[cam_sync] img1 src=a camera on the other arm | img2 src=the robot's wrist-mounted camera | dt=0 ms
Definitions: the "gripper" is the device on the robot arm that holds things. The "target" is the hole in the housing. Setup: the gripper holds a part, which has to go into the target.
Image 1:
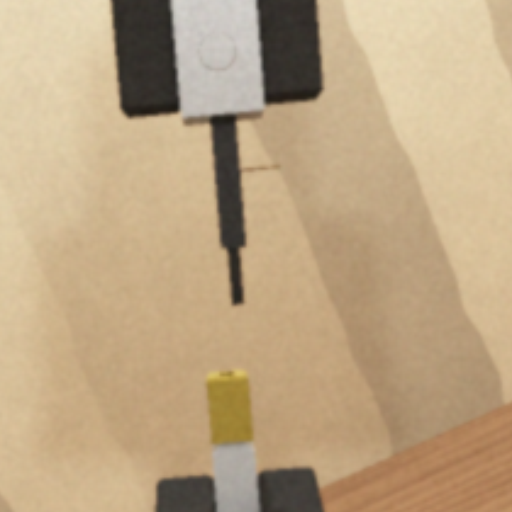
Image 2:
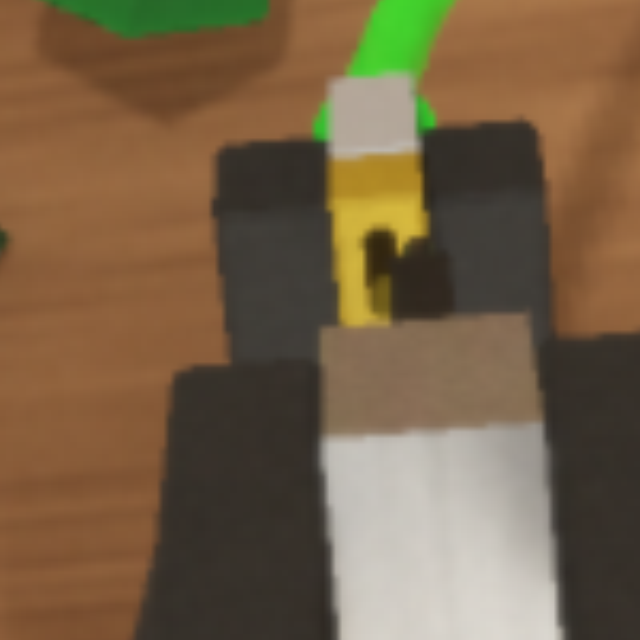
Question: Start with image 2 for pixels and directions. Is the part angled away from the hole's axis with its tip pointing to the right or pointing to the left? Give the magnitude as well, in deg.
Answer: 0°

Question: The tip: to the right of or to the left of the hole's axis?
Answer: right

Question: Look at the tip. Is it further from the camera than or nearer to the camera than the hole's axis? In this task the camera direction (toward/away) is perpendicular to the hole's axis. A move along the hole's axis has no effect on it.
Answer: nearer
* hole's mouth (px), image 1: [226, 373]
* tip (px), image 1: [238, 304]
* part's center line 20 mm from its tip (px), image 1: [224, 136]
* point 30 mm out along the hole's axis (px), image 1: [205, 120]
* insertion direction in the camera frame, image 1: [0.09, 0.99, 0.14]
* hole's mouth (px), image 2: [382, 272]
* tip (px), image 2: [420, 279]
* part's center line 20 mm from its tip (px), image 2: [431, 419]
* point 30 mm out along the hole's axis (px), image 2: [394, 488]
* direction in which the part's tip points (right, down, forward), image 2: [0.04, -0.34, 0.94]
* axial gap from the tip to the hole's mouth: 8.1 mm
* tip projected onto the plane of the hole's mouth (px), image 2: [416, 228]
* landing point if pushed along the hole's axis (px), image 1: [243, 370]
